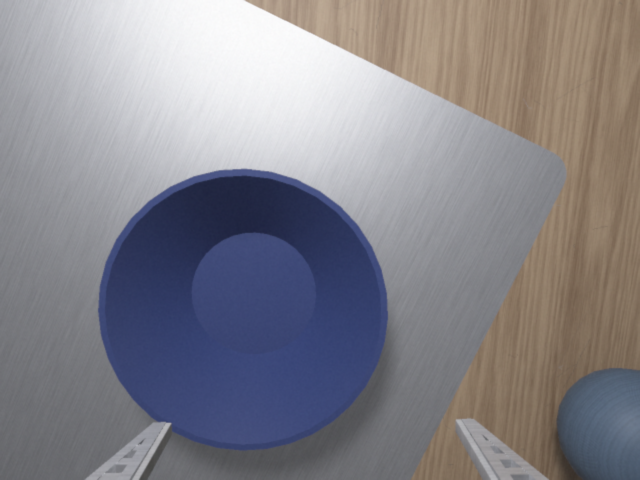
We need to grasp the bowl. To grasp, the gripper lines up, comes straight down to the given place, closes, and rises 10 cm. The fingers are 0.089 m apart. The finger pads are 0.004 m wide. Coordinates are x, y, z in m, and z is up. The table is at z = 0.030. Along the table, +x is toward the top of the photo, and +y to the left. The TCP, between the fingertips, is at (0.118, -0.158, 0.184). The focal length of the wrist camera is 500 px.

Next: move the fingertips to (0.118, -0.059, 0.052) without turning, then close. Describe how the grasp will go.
It swings in the fingers, since they grip too far from its center of mass.
